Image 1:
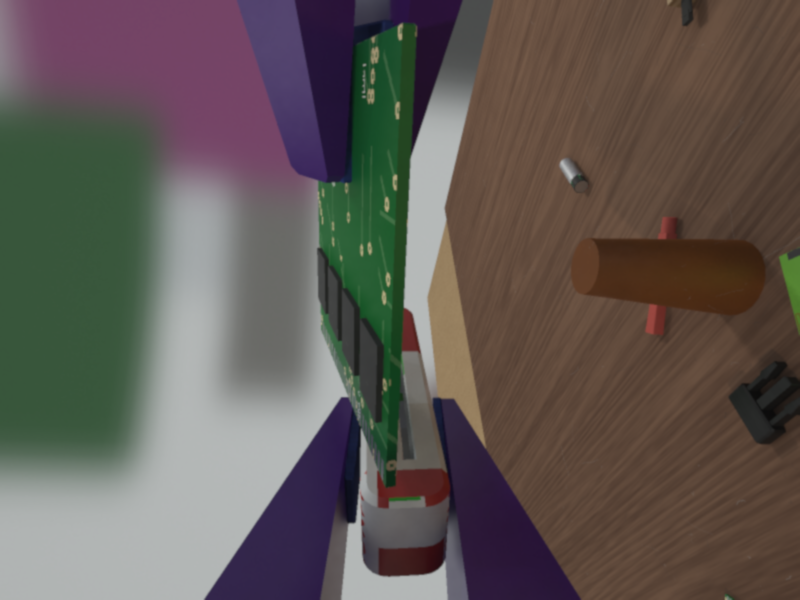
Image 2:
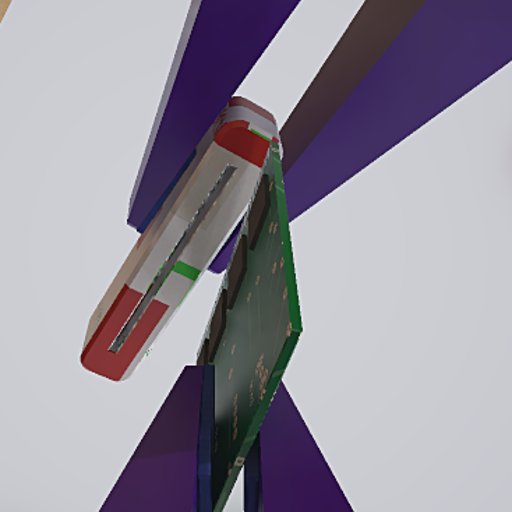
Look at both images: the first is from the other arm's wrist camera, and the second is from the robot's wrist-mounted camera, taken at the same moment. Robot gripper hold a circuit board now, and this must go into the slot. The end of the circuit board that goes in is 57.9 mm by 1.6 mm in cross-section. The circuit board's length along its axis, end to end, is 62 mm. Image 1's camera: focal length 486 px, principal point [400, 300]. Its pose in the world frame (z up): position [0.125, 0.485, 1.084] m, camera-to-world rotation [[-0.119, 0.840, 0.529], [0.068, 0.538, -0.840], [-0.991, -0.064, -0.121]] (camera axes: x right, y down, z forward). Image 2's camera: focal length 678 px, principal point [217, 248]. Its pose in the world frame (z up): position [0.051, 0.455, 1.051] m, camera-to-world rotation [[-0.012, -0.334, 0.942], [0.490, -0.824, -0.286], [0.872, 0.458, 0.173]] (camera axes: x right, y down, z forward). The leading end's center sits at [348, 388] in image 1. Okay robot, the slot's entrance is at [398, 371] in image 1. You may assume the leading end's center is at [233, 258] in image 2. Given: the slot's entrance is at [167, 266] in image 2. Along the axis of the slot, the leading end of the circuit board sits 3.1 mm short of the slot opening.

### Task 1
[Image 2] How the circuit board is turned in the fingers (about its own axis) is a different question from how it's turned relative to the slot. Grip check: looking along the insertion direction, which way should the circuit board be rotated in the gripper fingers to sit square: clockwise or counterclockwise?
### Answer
Counterclockwise
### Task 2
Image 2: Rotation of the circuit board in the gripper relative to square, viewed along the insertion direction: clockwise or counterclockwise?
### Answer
Clockwise
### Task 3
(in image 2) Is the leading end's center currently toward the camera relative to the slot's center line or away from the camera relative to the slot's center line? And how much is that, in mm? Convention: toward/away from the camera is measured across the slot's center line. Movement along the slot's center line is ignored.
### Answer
Toward, 5 mm
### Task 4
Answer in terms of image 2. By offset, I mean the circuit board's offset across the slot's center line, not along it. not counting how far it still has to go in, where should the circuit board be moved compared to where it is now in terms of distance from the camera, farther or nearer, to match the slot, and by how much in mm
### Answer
farther, 5 mm
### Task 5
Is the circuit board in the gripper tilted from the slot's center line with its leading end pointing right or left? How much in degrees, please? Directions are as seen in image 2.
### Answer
Right, 2°
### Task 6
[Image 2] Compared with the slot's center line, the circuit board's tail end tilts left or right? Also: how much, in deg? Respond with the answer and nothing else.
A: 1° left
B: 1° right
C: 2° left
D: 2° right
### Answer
C
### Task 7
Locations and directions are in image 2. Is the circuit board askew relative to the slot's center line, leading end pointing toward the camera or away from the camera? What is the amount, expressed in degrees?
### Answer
0°
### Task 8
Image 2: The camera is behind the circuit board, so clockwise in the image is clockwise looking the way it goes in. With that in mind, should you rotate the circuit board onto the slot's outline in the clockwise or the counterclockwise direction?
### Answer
Rotate it in the clockwise direction.
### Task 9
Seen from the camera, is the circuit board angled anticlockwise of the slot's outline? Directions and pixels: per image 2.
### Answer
Yes
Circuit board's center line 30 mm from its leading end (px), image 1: [349, 245]
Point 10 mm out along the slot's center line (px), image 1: [399, 332]
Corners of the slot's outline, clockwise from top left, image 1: [389, 319], [396, 319], [414, 455], [403, 456]
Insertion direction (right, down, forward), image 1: [-0.01, 0.92, 0.38]
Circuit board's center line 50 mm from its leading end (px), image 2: [231, 421]
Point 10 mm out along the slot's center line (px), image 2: [165, 291]
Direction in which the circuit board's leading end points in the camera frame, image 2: [0.03, -0.52, 0.86]
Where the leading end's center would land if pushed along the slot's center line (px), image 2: [233, 250]
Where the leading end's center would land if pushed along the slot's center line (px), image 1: [349, 401]
